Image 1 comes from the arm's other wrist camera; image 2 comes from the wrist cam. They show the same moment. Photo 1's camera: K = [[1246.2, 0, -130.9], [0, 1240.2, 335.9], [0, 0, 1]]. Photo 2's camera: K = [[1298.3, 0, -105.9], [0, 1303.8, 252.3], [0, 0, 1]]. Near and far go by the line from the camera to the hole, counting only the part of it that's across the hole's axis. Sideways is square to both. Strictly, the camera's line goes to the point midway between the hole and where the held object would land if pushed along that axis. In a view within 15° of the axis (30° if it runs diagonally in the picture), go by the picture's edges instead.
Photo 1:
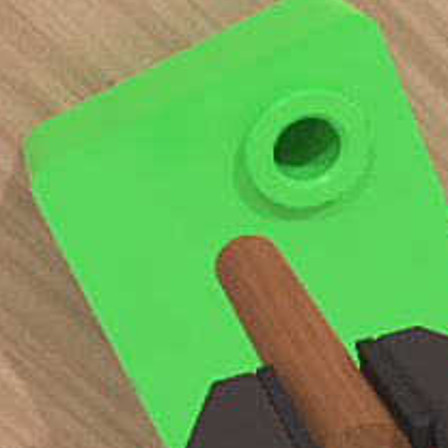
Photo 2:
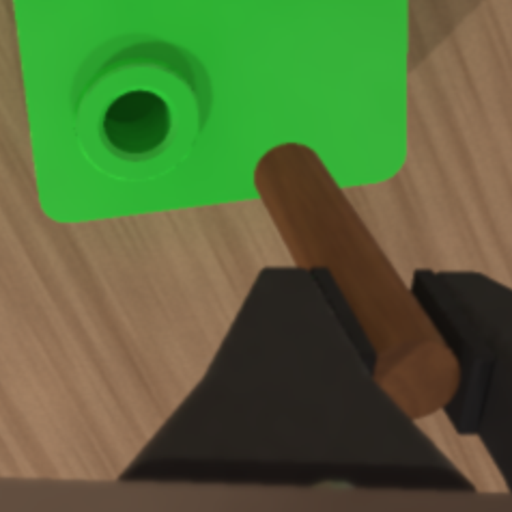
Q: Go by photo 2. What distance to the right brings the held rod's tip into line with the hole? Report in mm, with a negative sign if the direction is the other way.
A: -13.9
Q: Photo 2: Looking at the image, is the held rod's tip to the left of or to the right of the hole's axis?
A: Right
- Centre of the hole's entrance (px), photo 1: (308, 151)
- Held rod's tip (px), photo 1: (247, 264)
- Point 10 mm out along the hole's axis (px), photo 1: (329, 174)
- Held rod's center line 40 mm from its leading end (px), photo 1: (344, 426)
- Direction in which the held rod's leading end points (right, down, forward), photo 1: [0.04, -0.44, 0.90]
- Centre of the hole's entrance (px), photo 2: (138, 124)
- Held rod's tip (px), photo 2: (288, 174)
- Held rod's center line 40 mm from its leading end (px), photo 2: (389, 344)
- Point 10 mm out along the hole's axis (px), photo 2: (148, 151)
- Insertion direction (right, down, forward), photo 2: [0.04, -0.44, 0.90]
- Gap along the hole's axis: 23.5 mm
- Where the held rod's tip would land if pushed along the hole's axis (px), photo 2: (247, 107)
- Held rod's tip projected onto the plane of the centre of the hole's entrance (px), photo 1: (208, 200)
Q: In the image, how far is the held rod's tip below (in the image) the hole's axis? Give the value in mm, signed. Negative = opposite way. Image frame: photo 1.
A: 7.3
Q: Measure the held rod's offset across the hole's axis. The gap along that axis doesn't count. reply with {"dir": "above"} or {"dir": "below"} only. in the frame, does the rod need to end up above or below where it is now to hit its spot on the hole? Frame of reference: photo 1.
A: {"dir": "above"}
